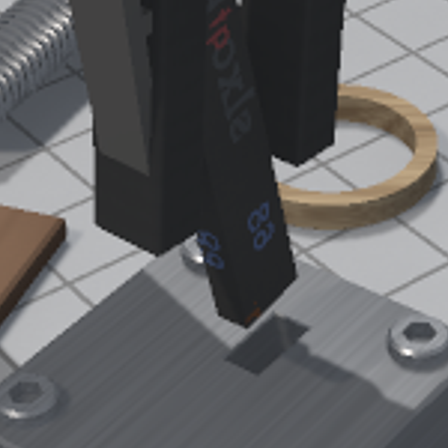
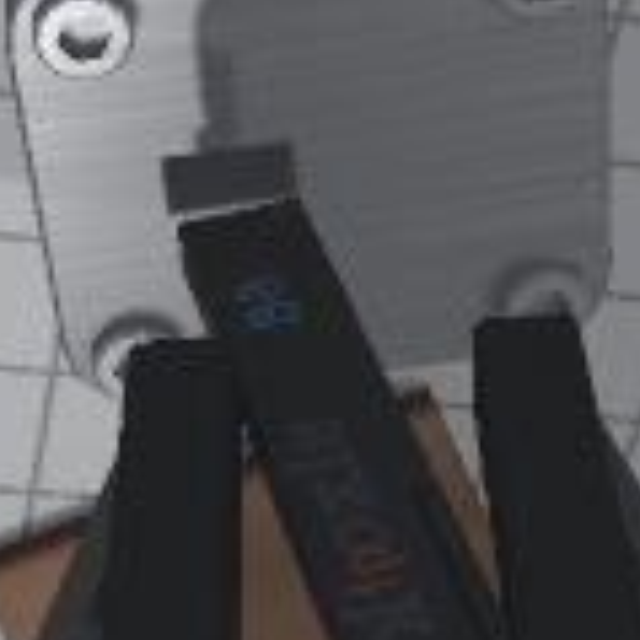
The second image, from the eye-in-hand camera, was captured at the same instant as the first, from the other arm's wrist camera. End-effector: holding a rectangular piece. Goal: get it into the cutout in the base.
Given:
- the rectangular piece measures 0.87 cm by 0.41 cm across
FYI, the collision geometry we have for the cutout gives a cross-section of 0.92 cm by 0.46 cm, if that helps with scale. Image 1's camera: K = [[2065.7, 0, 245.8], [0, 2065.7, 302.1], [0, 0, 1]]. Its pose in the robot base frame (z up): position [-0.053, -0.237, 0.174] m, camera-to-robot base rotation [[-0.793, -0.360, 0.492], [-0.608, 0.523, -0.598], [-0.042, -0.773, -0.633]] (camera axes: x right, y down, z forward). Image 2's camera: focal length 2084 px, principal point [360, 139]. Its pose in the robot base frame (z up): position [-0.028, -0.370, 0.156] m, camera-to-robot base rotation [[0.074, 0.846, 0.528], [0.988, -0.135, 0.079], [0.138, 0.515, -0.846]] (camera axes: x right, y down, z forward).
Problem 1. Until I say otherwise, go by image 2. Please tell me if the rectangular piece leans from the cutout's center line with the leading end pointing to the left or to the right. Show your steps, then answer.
Leading end at [240, 233]
30 mm back along its center line: [368, 525]
If it were straight, that would be at [287, 523]
The difference has a component of 80.2 px to the right
At about 17.38 px/mm, that's 80.2 / 17.38 = 4.6 mm
Its rear end leans asin(4.6 / 30) = 9° that way, so its leading end points to the left
Final answer: Left
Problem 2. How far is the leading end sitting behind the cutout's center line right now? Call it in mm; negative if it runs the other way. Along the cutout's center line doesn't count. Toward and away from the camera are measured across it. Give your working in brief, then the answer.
Image 2: leading end at [240, 233], cutout at [230, 178]
Image 1: leading end at [258, 296], cutout at [266, 342]
Let g be the gap along the axis, d the offset away from image 2's camera, and s the offset to the right in image 2
s ≈ 0.1 mm
In image 2 it looks 3.9 mm out along the axis: 0.54 g + 0.84 d = 3.9
In image 1 it looks 4.9 mm out along the axis: 0.76 g + 0.39 d - 0.52 s = 4.9
Solving: g = 6.2 mm, d = 0.7 mm
Final answer: 0.7
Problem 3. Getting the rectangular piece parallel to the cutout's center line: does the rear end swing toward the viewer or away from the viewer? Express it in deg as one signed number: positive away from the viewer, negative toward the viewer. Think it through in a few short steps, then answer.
If it were straight, the rectangular piece would be seen about 34° from end-on
It's seen about 38° from end-on
Its rear end leans 38 - 34 = 4° away from the viewer, so its leading end points toward the viewer
Final answer: -4
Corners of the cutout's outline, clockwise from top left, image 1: [223, 357], [275, 312], [309, 327], [257, 374]
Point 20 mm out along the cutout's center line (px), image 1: [259, 192]
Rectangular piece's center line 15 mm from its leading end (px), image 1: [233, 192]
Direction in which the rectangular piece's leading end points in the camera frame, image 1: [0.17, 0.70, 0.69]
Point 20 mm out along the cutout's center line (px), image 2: [257, 345]
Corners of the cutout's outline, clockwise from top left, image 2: [162, 160], [291, 142], [296, 196], [170, 213]
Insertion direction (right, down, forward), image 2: [-0.14, -0.52, 0.85]
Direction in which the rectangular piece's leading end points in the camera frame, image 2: [-0.29, -0.53, 0.80]
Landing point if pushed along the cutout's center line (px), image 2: [233, 187]
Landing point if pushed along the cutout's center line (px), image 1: [260, 340]
